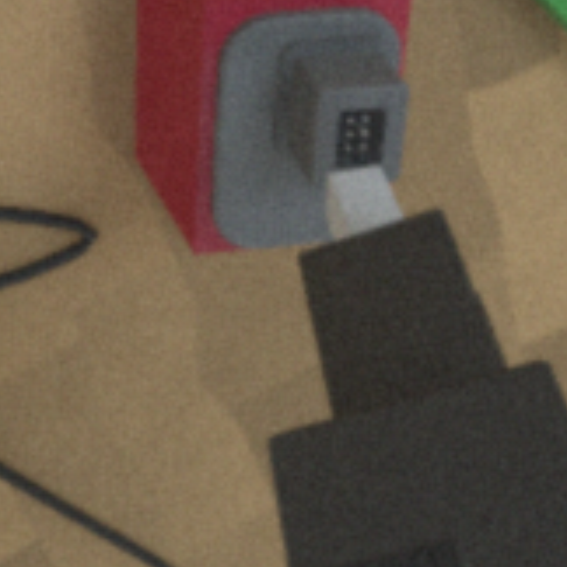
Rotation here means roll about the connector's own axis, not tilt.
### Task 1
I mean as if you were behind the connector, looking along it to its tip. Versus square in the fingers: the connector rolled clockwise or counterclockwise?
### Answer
Clockwise
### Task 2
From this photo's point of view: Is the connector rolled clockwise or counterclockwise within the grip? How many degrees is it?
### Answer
Clockwise, 18 deg
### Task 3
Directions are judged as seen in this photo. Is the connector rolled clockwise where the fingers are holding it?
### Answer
Yes
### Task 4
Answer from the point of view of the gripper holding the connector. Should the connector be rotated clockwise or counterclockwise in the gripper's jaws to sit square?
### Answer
Counterclockwise
